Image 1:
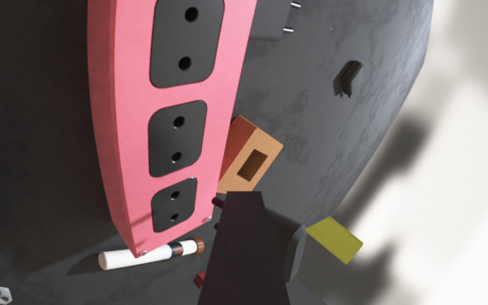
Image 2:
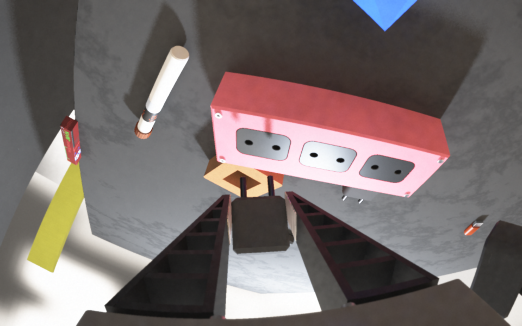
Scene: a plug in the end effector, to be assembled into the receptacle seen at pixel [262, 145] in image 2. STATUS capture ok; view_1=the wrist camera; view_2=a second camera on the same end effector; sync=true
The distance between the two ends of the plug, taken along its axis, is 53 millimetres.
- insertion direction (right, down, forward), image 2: [0.18, -0.82, 0.54]
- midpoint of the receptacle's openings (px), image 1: [174, 206]

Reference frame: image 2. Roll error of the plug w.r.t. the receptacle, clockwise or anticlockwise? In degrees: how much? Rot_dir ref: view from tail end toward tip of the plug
anticlockwise, 1°
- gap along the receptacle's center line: 15.7 mm
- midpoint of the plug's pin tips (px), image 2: [256, 176]
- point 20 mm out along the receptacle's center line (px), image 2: [256, 169]
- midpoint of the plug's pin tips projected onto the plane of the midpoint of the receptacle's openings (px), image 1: [198, 196]
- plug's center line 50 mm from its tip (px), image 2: [261, 248]
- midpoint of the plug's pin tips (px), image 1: [214, 213]
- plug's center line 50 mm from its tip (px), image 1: [291, 255]

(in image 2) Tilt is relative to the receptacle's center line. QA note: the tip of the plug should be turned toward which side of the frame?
Right
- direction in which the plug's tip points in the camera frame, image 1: [-0.78, -0.29, 0.56]

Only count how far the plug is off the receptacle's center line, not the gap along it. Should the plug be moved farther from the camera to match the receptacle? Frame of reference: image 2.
No

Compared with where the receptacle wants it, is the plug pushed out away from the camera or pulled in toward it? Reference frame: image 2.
Pushed out

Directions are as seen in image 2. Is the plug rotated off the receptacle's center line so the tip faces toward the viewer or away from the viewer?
toward

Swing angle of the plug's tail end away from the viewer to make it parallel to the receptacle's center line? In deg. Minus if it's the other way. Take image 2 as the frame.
-5
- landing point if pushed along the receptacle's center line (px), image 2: [260, 158]
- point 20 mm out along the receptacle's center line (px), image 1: [195, 231]
